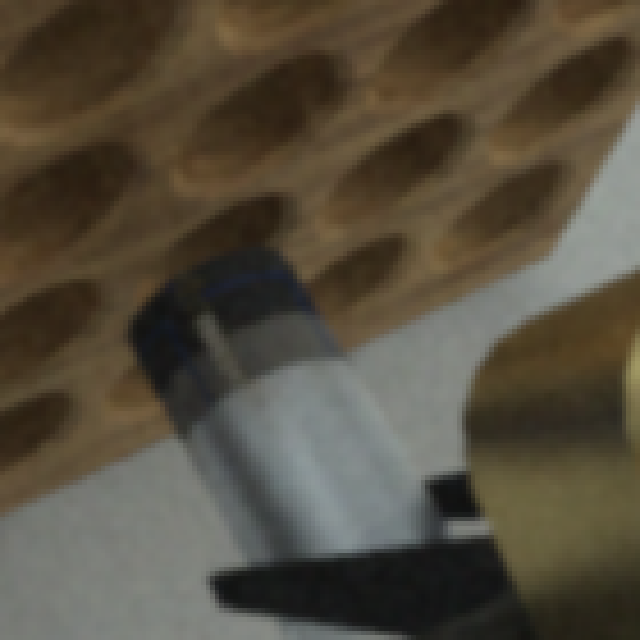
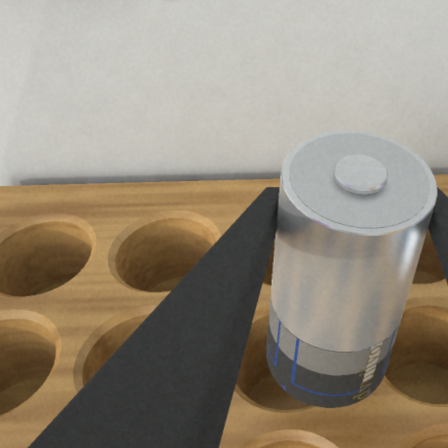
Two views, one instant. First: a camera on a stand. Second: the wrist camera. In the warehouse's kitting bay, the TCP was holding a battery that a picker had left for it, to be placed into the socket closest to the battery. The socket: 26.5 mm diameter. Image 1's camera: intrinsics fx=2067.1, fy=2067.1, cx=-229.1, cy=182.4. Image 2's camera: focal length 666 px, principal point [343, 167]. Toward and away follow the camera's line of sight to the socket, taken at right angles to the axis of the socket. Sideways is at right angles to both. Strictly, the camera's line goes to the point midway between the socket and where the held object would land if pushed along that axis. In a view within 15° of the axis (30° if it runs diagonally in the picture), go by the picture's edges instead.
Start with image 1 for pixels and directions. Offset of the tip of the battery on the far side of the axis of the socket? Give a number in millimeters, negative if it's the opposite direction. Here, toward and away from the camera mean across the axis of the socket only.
-9.2
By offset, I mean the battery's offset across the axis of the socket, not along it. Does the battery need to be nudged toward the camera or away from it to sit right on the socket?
Away from it
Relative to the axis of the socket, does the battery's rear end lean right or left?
left
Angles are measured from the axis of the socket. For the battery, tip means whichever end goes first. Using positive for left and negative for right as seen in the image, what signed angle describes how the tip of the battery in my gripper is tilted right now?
-6.2°
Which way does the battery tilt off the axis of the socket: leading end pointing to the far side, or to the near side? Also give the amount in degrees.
far side, 3.5°
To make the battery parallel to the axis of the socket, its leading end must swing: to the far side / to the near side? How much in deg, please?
near side, 3.5°
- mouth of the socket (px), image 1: [217, 258]
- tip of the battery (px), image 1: [206, 300]
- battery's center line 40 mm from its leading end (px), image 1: [341, 537]
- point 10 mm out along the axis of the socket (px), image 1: [255, 308]
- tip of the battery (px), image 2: [327, 352]
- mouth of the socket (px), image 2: [289, 352]
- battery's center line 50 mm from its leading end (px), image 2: [360, 176]
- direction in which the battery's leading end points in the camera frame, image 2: [-0.12, 0.76, 0.64]
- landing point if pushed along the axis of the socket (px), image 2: [327, 374]
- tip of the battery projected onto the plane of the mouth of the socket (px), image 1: [175, 258]
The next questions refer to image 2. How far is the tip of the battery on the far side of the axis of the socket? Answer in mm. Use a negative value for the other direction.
-6.4
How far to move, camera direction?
6.4 mm away from the camera.
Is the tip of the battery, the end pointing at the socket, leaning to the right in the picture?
No
